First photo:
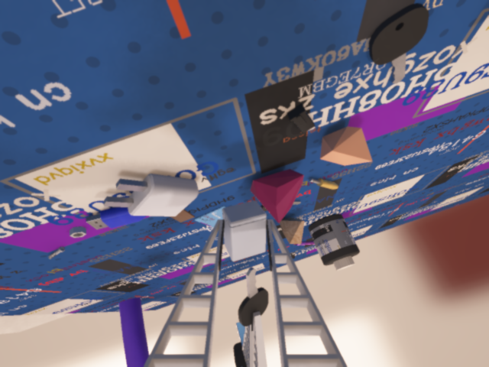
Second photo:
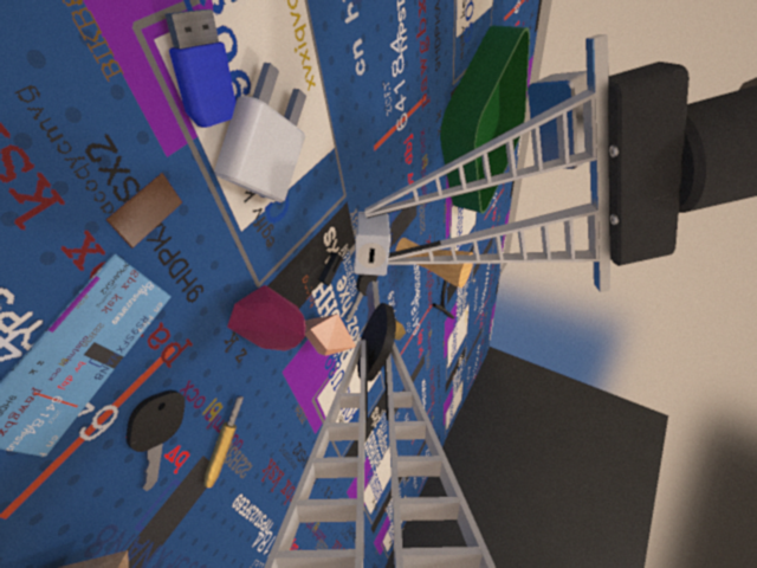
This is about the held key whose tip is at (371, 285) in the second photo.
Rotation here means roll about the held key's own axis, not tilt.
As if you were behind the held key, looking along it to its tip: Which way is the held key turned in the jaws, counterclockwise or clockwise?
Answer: clockwise

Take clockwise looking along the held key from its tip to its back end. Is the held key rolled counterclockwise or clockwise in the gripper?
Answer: counterclockwise
